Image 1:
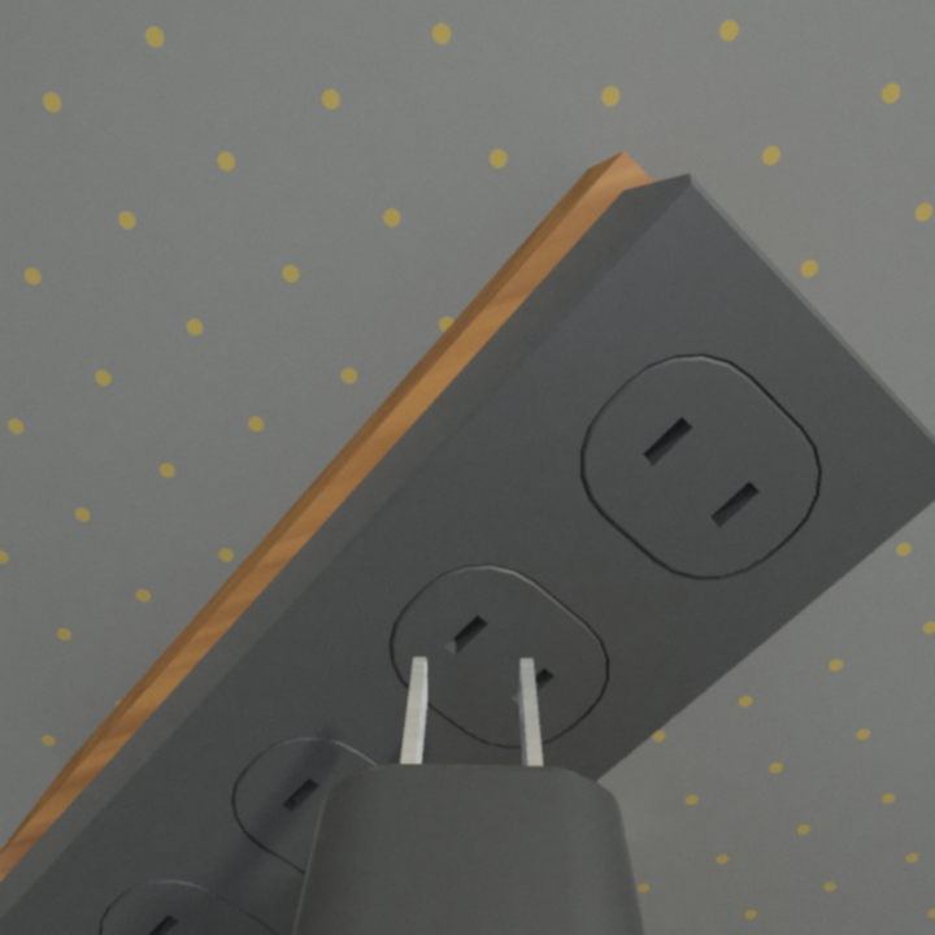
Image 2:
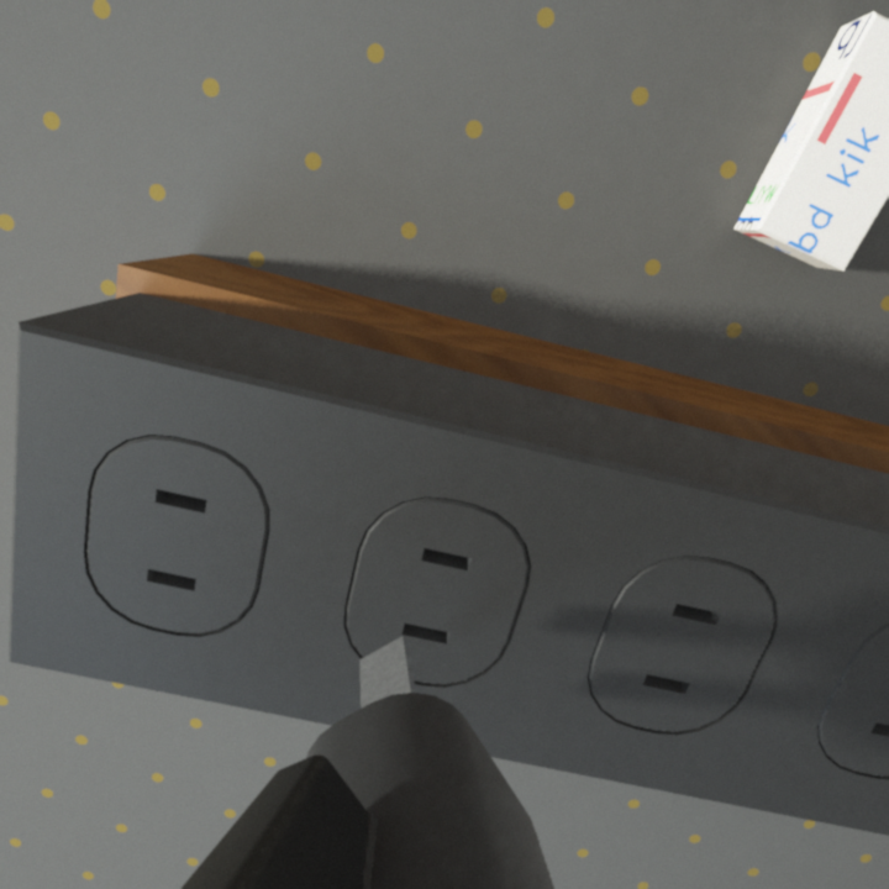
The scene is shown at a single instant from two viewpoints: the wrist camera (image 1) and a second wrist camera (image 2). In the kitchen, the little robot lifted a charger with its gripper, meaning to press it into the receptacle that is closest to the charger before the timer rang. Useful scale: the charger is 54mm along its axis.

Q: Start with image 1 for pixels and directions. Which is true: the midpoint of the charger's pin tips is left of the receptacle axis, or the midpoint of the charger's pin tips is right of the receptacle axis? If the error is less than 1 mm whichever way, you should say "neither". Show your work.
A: Tip at (473, 675), receptacle at (500, 661)
Gap along the axis ≈ 11.4 mm
Pushed straight in, it lands at (472, 624)
Its miss has a component of 25.7 px left
Scale that way ≈ 7.22 px/mm
Offset = 25.7 / 7.22 = 3.6 mm
Final answer: left

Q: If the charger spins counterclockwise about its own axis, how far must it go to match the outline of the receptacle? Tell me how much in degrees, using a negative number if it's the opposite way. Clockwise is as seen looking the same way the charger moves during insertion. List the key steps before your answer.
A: Across its tip, its midline runs from (414, 674) to (531, 675)
Matched to the receptacle, that would run from (428, 644) to (515, 703)
So it's rolled about 42° counterclockwise
Final answer: -42

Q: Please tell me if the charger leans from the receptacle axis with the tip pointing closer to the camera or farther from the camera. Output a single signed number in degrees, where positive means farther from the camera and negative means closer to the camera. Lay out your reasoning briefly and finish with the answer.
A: If it were straight, the charger would be seen about 36° from end-on
It's seen about 45° from end-on
Its back end leans 45 - 36 = 9° farther from the camera, so its tip points closer to the camera
Final answer: -9

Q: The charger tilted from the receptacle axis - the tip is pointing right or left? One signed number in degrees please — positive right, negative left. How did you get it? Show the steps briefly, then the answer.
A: Tip at (473, 675)
20 mm back along its center line: (470, 828)
If it were straight, that would be at (474, 805)
The difference has a component of 5.4 px left
At about 10.55 px/mm, that's 5.4 / 10.55 = 0.5 mm
Its back end leans asin(0.5 / 20) = 1° that way, so its tip points right
Final answer: 1

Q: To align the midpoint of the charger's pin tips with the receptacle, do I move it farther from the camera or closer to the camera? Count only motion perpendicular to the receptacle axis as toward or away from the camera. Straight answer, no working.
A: farther

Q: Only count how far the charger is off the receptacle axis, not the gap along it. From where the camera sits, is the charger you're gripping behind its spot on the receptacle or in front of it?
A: In front
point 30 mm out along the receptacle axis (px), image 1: (513, 842)
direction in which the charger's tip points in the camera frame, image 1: [0.02, -0.47, 0.88]
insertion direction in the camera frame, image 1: [0.00, -0.33, 0.95]
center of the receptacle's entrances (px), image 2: (435, 597)
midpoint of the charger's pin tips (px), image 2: (407, 686)
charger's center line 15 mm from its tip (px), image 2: (419, 771)
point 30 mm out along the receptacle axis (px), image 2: (430, 760)
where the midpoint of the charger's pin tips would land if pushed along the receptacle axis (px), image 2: (412, 634)
